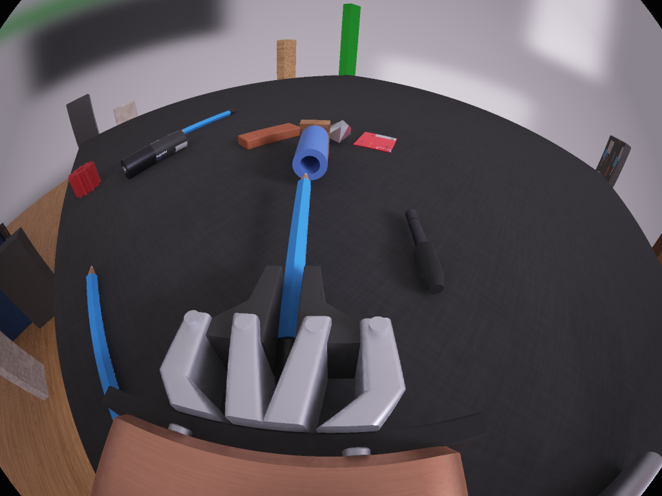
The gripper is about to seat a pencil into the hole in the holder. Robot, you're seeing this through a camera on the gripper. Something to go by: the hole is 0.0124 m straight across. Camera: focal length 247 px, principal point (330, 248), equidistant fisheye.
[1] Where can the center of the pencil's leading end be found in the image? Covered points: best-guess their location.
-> (305, 173)

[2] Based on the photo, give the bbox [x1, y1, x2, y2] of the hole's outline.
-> [299, 155, 320, 173]

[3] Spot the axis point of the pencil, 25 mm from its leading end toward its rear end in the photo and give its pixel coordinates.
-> (302, 198)

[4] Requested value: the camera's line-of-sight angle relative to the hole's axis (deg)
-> 26

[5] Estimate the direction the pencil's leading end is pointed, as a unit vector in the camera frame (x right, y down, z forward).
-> [-0.02, -0.73, 0.68]

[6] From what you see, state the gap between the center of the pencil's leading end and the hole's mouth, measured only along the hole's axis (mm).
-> 9

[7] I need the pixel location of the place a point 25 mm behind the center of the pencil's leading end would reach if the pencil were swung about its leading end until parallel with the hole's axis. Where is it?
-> (301, 196)

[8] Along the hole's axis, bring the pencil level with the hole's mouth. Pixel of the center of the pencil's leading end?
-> (307, 166)

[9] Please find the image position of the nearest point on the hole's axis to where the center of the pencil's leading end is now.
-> (308, 171)

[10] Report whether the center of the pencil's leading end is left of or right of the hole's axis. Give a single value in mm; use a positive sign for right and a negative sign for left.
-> -2

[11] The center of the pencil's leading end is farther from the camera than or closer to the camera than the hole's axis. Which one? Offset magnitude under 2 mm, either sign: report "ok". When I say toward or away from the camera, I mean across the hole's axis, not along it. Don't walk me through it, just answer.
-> ok

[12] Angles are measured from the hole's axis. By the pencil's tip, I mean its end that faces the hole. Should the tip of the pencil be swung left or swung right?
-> It should be swung right.

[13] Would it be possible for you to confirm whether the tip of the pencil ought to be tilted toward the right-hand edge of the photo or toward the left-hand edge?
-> It ought to be tilted toward the right-hand edge.

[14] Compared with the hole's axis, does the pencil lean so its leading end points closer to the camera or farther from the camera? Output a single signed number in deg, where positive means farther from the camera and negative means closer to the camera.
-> -2

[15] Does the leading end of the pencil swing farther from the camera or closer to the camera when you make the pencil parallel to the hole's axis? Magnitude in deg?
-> 2° farther

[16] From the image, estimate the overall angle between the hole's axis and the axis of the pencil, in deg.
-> 3
